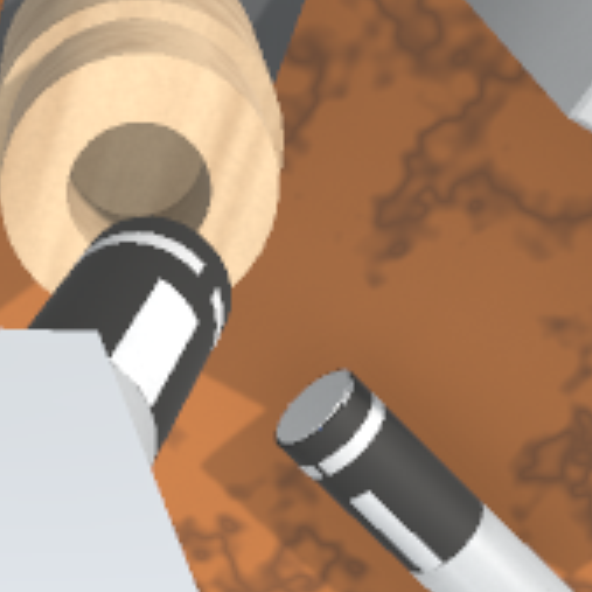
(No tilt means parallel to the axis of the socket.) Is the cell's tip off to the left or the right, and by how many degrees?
The right, 16°

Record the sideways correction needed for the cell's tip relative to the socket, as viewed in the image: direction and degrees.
Left, 16°

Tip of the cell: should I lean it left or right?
Left.

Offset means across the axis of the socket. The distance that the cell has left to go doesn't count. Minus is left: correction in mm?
-1 mm

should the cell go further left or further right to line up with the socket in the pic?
further left

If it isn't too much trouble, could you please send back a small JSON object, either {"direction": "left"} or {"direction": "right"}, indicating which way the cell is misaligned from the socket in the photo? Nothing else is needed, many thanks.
{"direction": "right"}
